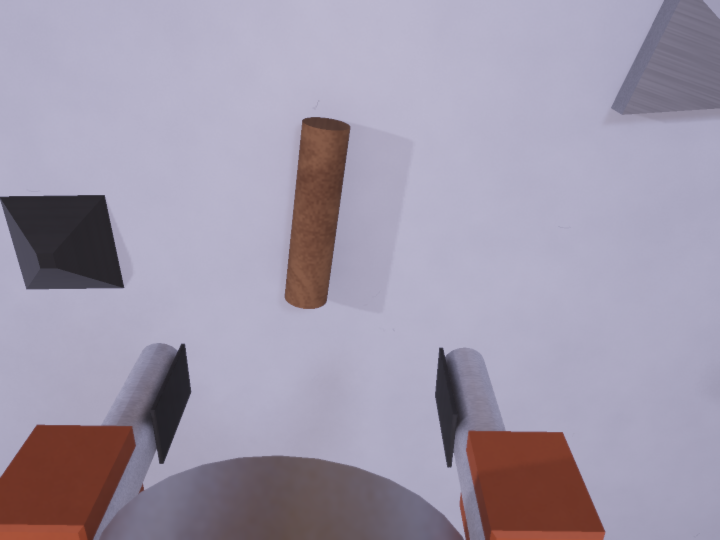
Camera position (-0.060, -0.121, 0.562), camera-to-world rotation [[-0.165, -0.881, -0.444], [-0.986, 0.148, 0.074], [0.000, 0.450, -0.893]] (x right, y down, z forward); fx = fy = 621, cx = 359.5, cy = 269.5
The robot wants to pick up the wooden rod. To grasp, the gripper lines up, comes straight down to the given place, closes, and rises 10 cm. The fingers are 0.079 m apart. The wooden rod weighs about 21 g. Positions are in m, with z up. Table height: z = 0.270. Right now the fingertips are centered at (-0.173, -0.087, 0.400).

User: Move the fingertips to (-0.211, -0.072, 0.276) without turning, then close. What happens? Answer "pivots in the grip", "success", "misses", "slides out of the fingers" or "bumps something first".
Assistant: success

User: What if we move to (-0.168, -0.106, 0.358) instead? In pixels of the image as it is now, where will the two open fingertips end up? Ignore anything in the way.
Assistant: (262, 283) and (474, 286)

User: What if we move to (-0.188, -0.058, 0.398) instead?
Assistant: (120, 412) and (356, 415)
